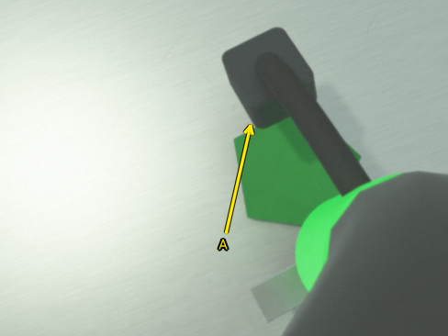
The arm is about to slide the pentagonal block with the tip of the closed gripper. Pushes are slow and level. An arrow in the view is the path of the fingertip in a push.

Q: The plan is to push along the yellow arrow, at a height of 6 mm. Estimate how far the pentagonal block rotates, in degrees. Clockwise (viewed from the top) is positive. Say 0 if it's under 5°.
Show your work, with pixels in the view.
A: The push goes from [226, 232] to [250, 125].
In the view, it goes mostly up.
The center of mass is at [293, 169].
The push's line passes left of the center of mass.
Pushing up, left of the center of mass, turns it clockwise.
Answer: 49
